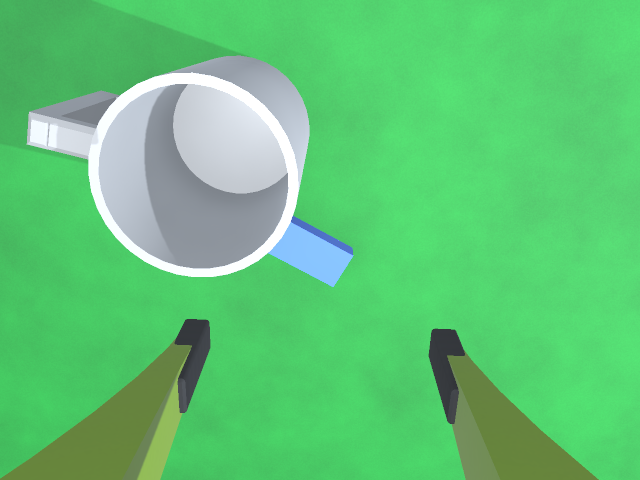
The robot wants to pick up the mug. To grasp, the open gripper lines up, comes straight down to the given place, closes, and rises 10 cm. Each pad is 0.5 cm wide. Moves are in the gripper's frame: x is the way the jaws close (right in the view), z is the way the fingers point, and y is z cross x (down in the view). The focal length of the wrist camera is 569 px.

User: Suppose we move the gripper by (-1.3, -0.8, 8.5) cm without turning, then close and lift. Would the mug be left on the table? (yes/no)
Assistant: no

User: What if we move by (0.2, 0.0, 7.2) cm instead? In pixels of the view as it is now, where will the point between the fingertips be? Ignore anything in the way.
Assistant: (330, 228)
